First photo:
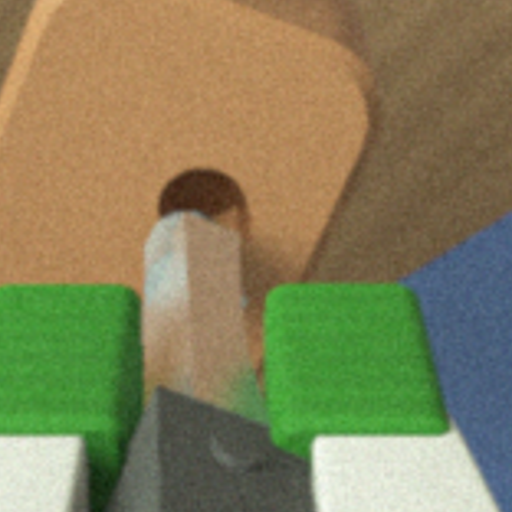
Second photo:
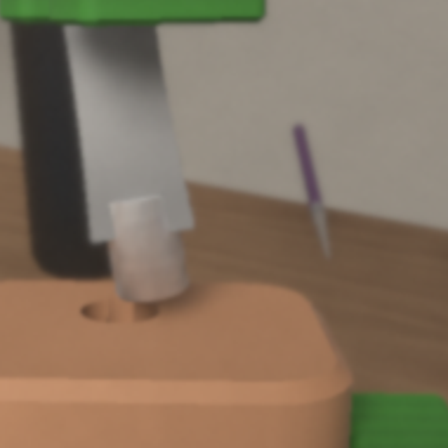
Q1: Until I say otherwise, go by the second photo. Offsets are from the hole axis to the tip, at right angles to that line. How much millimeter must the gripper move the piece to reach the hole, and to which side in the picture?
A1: 3 mm to the left

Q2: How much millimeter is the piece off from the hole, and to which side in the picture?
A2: 3 mm to the right

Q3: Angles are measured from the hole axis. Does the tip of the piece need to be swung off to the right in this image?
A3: No.

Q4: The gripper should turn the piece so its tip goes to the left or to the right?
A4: So the tip goes to the left.
